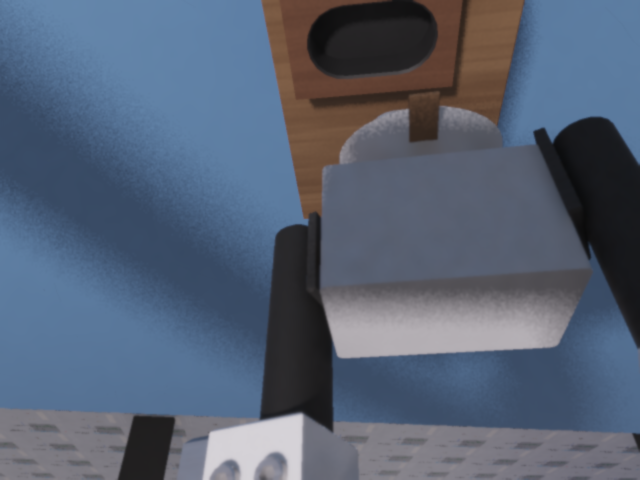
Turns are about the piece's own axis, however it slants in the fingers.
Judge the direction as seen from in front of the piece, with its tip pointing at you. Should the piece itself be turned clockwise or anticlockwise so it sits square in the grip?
clockwise
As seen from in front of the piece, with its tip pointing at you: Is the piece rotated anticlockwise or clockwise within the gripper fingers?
anticlockwise
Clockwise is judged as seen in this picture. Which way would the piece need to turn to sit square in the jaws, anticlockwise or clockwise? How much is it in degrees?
19.9 deg anticlockwise
